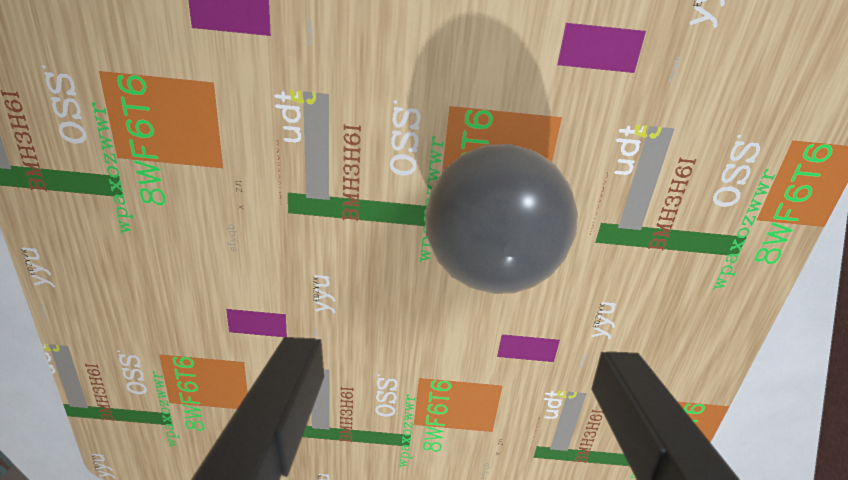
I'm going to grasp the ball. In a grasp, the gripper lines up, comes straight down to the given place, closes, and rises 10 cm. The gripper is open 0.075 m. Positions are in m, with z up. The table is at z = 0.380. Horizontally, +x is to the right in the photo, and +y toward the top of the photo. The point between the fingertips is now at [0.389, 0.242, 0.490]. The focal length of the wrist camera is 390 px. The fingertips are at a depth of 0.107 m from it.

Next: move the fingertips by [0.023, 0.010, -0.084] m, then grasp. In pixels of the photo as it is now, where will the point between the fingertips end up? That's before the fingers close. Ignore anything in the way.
[499, 224]

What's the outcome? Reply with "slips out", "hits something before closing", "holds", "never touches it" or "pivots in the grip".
holds
